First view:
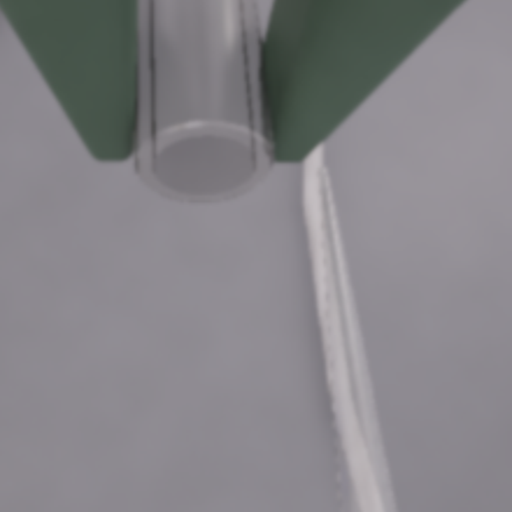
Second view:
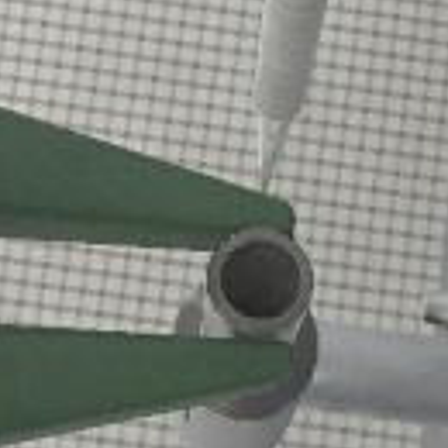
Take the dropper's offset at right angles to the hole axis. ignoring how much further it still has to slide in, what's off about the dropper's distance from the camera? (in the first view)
it's too far
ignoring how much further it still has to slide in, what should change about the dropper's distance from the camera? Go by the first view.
make it closer
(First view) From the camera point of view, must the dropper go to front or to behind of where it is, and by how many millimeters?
To front, 2.7 mm
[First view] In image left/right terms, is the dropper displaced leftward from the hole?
No
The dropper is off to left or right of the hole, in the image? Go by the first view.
Right
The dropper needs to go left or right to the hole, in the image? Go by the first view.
Left
